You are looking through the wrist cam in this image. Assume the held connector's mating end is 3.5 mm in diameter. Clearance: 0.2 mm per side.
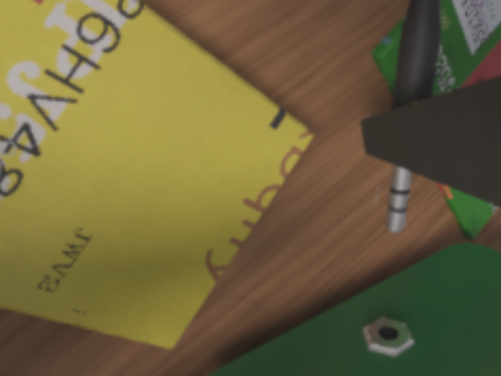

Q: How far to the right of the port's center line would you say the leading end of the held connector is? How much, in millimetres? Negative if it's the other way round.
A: -2.0

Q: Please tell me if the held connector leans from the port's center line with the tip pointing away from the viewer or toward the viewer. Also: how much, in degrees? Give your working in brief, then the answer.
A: If it were straight, the held connector would be seen about 57° from end-on
It's seen about 63° from end-on
Its rear end leans 63 - 57 = 6° away from the viewer, so its tip points toward the viewer
Answer: Toward, 6 degrees

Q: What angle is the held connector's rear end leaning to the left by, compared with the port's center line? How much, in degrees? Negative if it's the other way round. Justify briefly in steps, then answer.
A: Tip at (394, 229)
30 mm back along its center line: (415, 71)
If it were straight, that would be at (418, 77)
The difference has a component of 3.4 px to the left
At about 6.02 px/mm, that's 3.4 / 6.02 = 0.6 mm
Its rear end leans asin(0.6 / 30) = 1° that way, so its tip points to the right
Answer: 1

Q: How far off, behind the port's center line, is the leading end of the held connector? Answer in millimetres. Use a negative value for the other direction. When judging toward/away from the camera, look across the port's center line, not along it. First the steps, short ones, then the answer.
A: Tip at (394, 229), port at (388, 333)
Gap along the axis ≈ 18.9 mm
Pushed straight in, it lands at (381, 310)
Its miss has a component of 21.5 px away from the viewer
Scale that way ≈ 3.45 px/mm
Offset = 21.5 / 3.45 = 6.2 mm
Answer: 6.2

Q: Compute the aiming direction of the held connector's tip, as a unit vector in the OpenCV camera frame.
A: [-0.12, 0.92, 0.37]
